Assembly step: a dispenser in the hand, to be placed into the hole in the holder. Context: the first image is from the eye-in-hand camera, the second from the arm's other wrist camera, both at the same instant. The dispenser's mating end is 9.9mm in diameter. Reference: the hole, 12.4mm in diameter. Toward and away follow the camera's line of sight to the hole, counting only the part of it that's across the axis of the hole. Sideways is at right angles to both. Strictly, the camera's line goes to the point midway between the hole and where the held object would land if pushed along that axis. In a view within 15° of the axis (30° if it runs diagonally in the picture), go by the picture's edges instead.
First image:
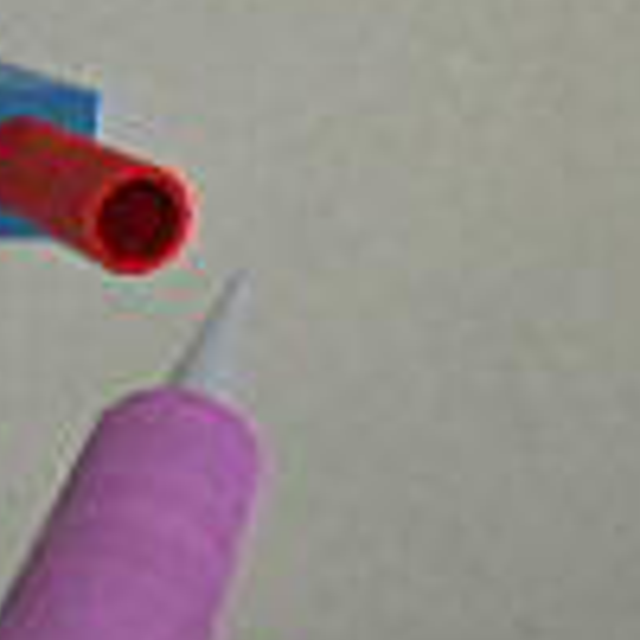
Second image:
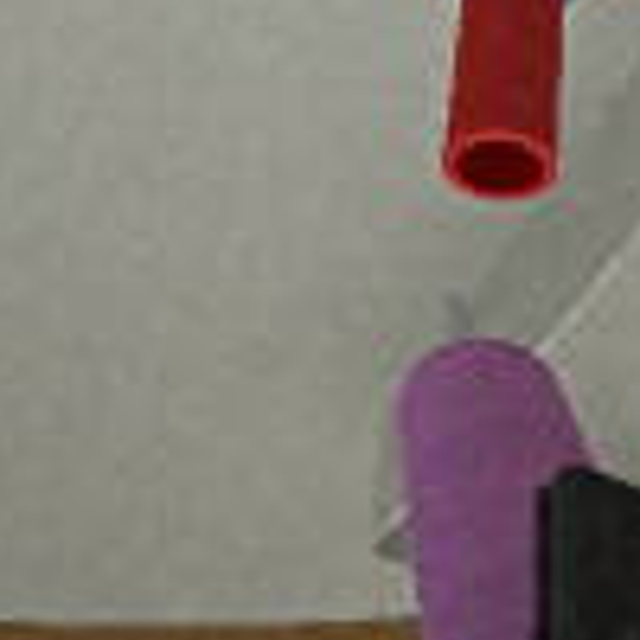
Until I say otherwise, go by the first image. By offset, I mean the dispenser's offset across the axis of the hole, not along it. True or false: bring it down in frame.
False

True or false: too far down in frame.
True

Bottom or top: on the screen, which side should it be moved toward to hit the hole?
top

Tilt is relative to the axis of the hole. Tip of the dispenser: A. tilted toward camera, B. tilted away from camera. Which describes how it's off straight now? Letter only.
B

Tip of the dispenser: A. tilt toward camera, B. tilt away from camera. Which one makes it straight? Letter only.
A

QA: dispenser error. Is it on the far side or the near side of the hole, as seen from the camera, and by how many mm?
Far side, 5 mm

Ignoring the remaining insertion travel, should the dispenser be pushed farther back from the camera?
No.

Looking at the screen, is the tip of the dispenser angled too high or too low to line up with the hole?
Too high

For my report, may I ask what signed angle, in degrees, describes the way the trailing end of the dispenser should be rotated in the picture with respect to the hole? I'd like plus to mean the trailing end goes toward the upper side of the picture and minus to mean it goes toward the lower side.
+27°

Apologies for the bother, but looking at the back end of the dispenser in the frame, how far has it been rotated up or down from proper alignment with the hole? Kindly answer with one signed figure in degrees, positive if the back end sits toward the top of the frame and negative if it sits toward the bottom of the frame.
-27°
